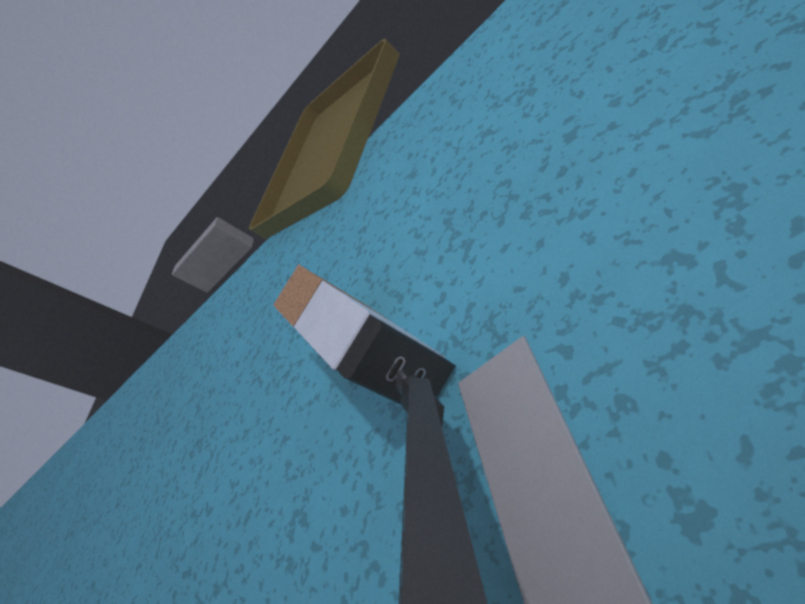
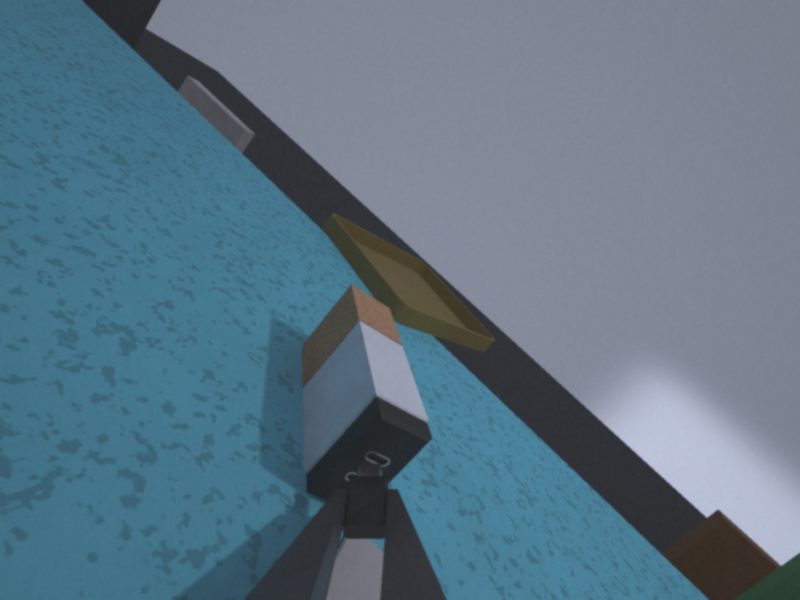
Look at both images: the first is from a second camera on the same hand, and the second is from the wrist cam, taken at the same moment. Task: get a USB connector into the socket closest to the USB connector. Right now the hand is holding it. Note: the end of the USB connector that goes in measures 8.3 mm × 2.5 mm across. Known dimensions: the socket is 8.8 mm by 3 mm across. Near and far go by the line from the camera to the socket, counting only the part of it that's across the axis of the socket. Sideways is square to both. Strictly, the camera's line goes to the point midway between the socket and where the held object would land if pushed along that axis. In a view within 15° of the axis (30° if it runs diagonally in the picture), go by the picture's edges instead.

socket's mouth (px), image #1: (395, 368)
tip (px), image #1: (399, 379)
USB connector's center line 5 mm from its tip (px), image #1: (405, 386)
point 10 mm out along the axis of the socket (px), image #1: (409, 379)
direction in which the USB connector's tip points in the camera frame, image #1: [-0.48, -0.43, 0.76]
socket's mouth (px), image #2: (377, 458)
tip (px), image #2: (369, 465)
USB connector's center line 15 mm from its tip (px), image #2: (367, 503)
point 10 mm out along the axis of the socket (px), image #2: (381, 482)
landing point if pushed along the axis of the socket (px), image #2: (368, 459)
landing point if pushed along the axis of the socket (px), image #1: (395, 376)

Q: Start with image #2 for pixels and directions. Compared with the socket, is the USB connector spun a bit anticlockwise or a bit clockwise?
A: anticlockwise

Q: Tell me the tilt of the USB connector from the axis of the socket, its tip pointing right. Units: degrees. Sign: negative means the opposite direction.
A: 11

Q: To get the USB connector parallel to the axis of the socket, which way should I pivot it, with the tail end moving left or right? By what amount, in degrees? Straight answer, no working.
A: 11° right
